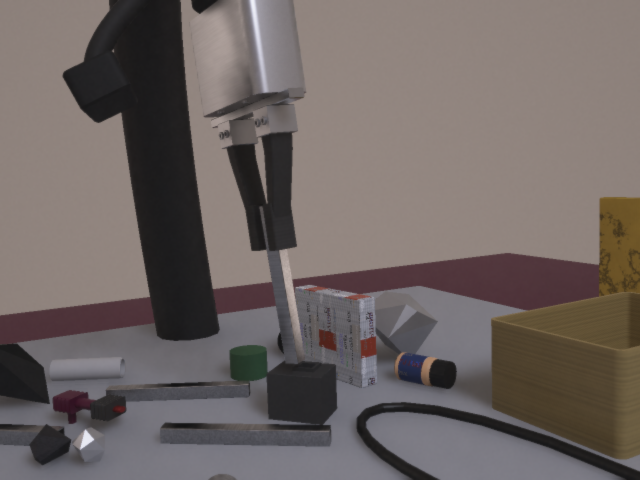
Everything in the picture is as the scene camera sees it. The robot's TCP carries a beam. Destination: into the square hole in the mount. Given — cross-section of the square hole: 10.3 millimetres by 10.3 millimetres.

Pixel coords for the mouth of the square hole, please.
[306, 364]
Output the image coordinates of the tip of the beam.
[295, 361]
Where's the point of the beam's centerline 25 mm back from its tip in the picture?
[289, 325]
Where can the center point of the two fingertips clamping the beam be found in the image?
[273, 249]
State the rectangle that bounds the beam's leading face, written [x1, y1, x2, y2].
[285, 358, 305, 363]
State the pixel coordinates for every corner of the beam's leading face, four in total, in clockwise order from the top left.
[285, 363], [293, 358], [305, 358], [297, 363]
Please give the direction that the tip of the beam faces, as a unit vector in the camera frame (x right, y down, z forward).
[0.16, 0.98, 0.10]
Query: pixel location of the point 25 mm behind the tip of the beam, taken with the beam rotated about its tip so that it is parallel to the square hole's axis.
[293, 324]
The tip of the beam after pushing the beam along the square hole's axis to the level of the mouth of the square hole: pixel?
[295, 368]
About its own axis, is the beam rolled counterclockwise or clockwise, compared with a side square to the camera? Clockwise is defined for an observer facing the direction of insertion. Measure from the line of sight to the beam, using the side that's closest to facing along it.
clockwise
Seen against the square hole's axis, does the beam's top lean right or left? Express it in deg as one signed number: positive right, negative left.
-6.9
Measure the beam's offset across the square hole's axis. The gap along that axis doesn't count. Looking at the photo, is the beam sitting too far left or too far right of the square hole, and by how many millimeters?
Too far left, 7.6 mm
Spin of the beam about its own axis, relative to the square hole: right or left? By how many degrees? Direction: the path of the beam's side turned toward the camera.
Unclear from this view: probably between 28.0° left and 3.0° right. I'd look again from closer, or from another side.
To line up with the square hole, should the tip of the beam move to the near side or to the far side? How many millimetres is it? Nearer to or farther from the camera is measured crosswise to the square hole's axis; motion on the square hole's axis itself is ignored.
Unclear from this view: probably between 3.0 mm to the far side and 13.0 mm to the far side. A closer look or another angle would help.
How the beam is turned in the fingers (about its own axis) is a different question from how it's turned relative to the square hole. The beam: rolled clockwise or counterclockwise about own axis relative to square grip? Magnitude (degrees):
Hard to tell from this view: probably between 6.0° counterclockwise and 38.0° counterclockwise. A closer look or another angle would help.
